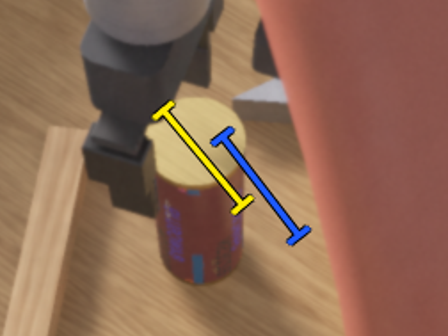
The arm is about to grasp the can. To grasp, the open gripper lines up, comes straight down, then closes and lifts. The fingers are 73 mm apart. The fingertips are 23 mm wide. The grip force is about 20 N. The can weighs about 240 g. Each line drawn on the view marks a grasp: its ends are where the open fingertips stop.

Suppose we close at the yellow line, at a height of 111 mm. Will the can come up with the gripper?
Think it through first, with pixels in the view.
Open fingertips: [163, 110] and [242, 204]
Way in: clear.
The fingers overlap it by 23 mm from their tips.
Width at the pads: 52 mm
Once gripped, the pads press on it head-on.
Weight: about 240 g
Center of mass: [198, 199], 4 mm horizontally from the middle of where it's gripped
The pads can hold that.
Answer: Yes.
